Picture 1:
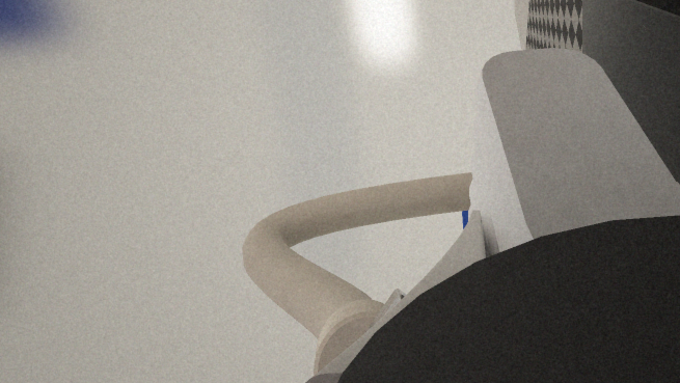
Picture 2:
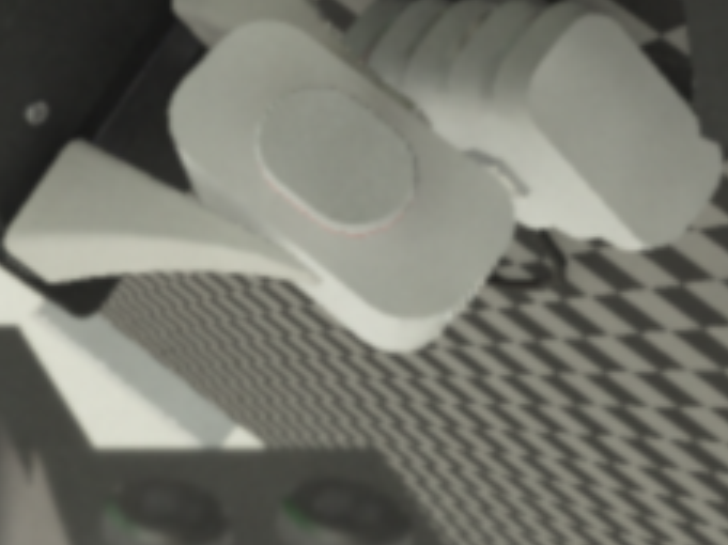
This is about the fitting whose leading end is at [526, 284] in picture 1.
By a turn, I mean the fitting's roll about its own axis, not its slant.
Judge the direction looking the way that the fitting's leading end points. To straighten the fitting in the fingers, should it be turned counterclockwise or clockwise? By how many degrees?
Clockwise, 8°
